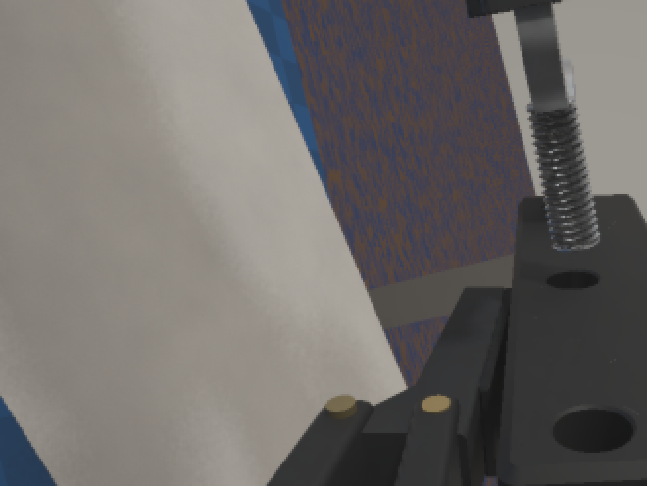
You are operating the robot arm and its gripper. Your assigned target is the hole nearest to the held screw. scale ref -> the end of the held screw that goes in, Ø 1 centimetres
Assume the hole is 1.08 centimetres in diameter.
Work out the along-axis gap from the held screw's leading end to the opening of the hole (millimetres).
7.8 mm

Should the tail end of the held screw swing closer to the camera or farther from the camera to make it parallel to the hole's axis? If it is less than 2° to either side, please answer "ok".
ok

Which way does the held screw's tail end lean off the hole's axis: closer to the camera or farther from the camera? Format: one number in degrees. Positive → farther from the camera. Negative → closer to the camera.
0.4

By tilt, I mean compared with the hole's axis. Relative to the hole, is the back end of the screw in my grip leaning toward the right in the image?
No

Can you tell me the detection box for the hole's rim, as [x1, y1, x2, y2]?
[546, 269, 598, 288]

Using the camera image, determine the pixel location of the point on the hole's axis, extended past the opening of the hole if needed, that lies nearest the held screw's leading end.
(572, 242)

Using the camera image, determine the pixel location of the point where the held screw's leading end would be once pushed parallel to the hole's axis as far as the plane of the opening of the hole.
(577, 280)

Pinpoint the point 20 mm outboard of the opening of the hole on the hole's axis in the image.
(570, 183)

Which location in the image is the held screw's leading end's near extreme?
(576, 252)

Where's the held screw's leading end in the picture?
(576, 244)

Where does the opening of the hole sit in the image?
(572, 278)

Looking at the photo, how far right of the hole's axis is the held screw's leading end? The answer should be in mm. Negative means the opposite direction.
0.9

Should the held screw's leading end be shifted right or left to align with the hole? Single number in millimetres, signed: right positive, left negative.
-0.9
